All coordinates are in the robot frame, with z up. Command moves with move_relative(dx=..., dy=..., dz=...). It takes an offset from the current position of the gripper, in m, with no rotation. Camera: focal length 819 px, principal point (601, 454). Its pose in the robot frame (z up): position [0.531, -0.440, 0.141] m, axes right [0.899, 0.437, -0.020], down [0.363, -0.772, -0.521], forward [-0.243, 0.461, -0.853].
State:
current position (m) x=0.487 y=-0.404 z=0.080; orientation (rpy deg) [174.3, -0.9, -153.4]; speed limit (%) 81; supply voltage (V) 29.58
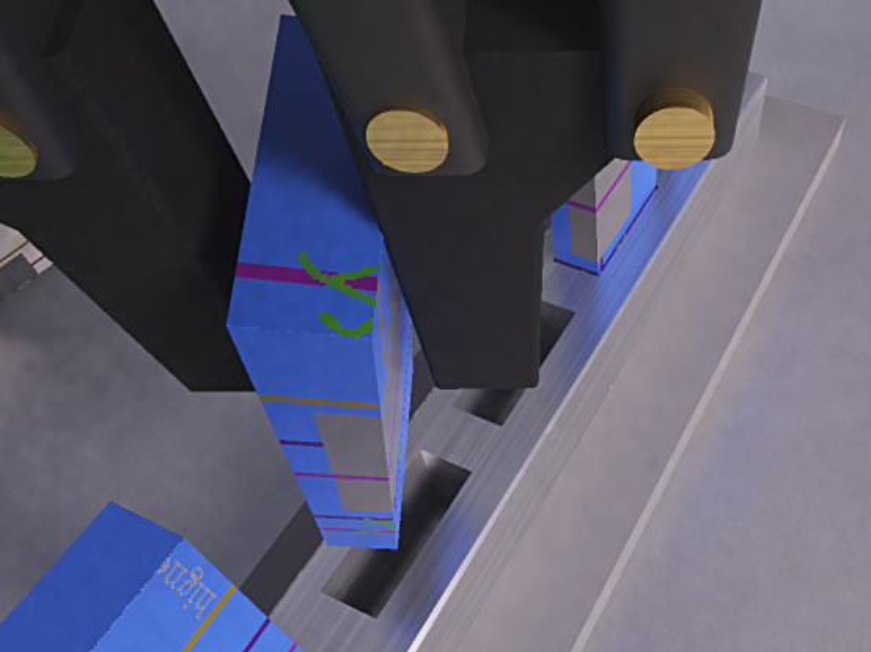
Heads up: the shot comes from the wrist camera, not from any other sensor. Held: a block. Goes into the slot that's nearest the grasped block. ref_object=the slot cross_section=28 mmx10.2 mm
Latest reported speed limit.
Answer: 81%
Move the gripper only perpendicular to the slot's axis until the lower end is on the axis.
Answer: move_relative(dx=0.002, dy=-0.003, dz=0.000)
